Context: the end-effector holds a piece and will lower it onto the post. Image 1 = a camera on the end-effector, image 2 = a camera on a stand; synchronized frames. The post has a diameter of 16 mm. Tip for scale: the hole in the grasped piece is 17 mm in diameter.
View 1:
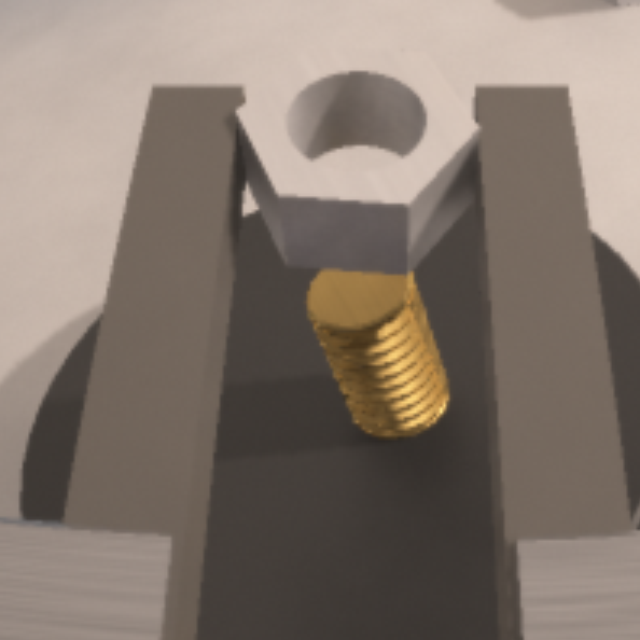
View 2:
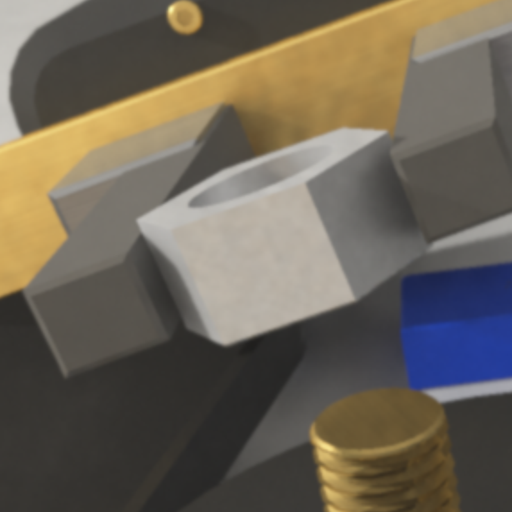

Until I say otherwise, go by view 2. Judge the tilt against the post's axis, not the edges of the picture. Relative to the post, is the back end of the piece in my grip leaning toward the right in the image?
No
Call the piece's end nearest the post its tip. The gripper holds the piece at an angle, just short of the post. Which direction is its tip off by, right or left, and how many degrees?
Right, 13 degrees
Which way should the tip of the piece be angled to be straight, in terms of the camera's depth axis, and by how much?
Away from the camera, 10°
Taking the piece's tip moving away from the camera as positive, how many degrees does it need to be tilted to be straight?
10°
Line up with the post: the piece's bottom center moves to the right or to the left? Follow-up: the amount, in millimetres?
Right, 5 mm
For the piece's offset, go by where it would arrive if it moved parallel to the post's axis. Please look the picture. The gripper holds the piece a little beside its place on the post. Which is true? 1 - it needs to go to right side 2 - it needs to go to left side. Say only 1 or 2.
1
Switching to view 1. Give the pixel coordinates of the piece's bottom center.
[359, 193]
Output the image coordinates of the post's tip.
[357, 287]
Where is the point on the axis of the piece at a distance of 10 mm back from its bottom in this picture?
[357, 139]
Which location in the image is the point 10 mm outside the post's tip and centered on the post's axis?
[338, 236]
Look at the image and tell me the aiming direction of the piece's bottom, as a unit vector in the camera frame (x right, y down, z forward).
[0.00, 0.73, 0.68]
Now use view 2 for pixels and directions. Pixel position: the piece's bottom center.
[311, 288]
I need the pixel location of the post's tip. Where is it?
[377, 417]
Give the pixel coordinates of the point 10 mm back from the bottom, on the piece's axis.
[274, 206]
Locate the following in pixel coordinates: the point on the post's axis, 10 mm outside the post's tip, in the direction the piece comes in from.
[363, 340]
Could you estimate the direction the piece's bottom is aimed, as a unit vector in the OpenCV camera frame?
[0.33, 0.89, 0.33]
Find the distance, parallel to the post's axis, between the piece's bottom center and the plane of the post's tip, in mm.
17 mm
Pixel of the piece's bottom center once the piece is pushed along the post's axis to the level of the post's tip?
[336, 421]
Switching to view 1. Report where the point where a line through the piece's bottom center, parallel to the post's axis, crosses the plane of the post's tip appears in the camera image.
[390, 284]
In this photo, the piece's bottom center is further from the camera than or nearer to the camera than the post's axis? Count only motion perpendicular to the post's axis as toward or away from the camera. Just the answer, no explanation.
Nearer
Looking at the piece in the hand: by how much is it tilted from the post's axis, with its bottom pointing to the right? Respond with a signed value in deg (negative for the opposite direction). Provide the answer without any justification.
-11
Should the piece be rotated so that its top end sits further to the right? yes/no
no
